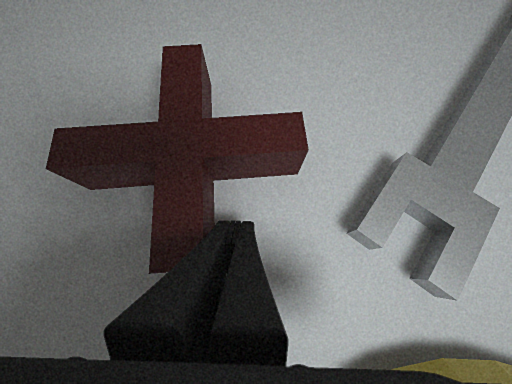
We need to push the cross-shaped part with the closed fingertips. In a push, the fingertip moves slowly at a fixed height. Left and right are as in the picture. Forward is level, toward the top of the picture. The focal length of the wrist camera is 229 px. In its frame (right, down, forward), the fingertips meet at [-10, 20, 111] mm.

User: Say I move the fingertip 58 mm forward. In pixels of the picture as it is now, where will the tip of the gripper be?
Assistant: [238, 129]

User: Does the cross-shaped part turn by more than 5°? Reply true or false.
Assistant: true
